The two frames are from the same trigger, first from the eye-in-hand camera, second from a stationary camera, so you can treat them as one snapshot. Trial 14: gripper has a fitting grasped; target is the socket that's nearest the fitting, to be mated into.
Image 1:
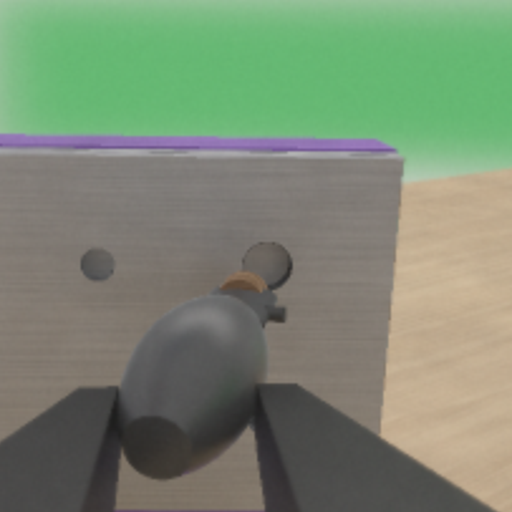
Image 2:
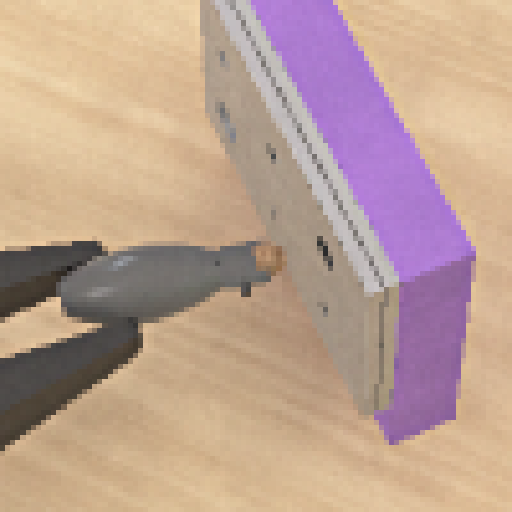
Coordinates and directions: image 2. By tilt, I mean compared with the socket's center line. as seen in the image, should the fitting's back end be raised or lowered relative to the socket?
it should be lowered.

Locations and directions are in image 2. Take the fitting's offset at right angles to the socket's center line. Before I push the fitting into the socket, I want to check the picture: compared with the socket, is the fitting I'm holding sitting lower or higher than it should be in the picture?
higher

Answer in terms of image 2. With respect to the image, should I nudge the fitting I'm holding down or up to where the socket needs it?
down

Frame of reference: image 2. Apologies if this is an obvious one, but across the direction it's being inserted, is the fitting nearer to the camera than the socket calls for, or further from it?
further

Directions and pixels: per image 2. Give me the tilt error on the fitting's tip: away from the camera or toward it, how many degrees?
Toward the camera, 14°
